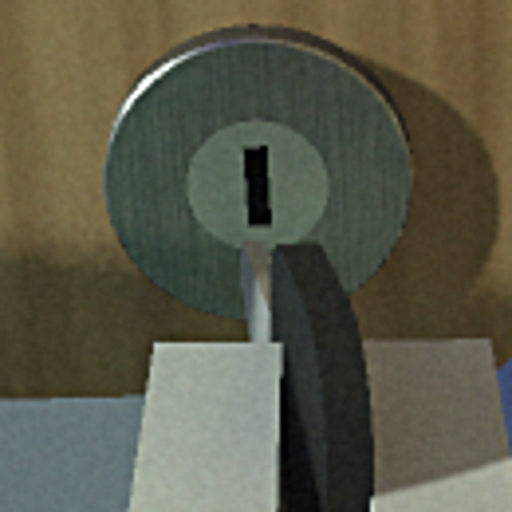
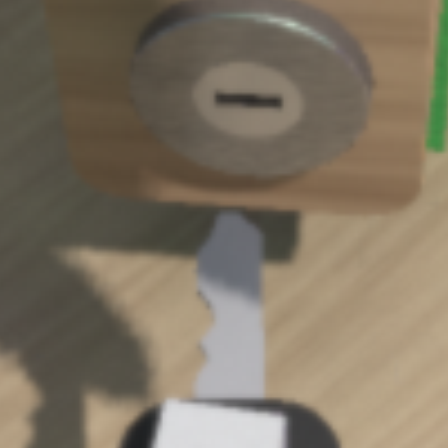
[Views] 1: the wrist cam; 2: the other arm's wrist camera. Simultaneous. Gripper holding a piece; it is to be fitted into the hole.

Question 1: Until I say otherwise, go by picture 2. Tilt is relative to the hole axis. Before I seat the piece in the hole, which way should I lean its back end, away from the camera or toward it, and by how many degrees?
Toward the camera, by 8 degrees.
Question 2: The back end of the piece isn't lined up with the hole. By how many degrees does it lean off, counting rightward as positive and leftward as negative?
+9°
